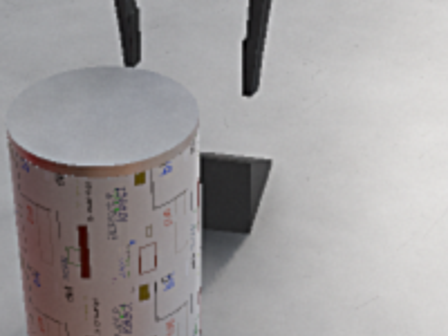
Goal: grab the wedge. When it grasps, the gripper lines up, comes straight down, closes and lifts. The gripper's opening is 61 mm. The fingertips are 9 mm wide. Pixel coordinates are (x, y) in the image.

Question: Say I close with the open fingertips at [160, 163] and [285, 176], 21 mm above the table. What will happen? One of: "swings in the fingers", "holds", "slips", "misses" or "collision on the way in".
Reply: holds
